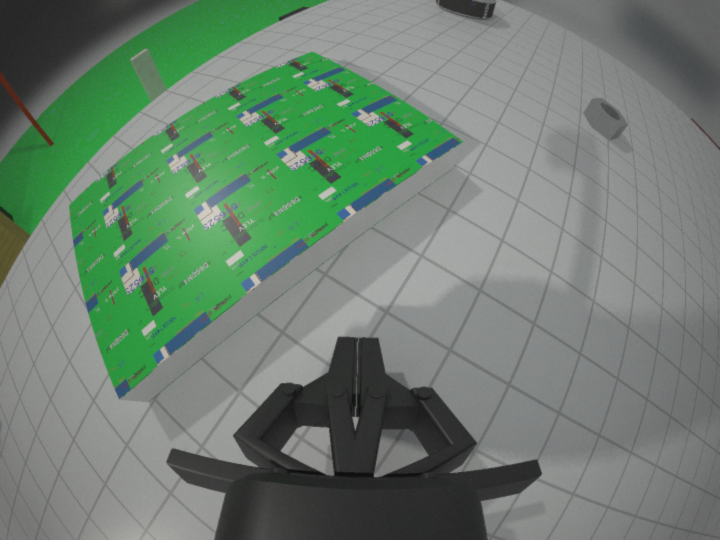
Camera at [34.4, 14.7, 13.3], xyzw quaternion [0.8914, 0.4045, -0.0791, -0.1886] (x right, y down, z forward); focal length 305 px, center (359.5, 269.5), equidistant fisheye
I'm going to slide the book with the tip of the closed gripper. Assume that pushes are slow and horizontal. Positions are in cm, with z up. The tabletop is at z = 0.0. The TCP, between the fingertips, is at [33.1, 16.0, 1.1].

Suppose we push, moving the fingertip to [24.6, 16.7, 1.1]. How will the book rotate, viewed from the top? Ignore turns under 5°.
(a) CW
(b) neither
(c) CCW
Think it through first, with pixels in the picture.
The push goes from [357, 350] to [258, 208].
In the picture, it goes mostly up.
The center of mass is at [233, 175].
The push's line passes through the center of mass.
Pushing up, through the center of mass, slides it with almost no turn.
Answer: b
